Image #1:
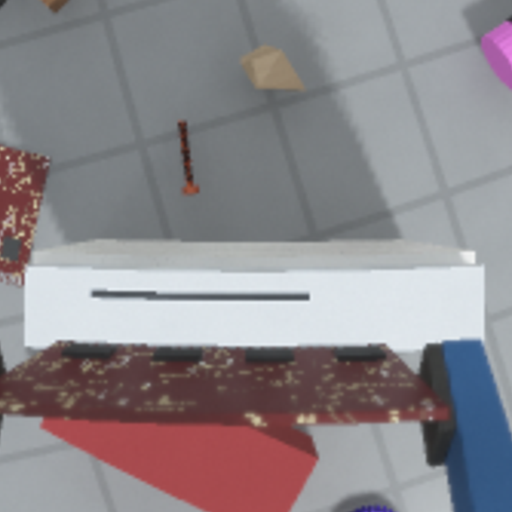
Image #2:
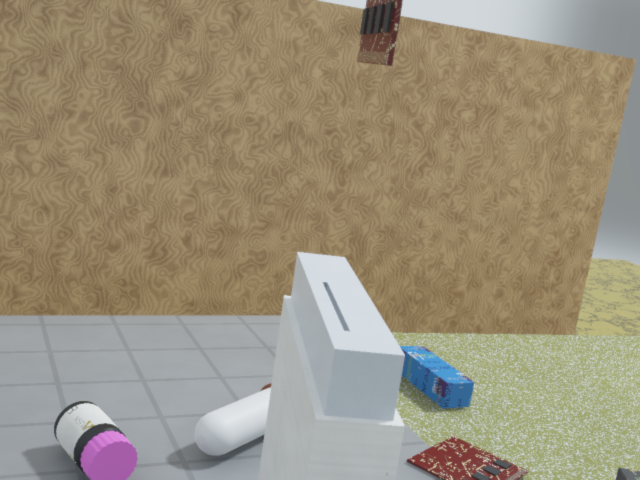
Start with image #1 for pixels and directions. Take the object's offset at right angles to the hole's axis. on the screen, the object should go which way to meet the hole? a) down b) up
b

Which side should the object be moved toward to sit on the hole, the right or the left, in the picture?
left
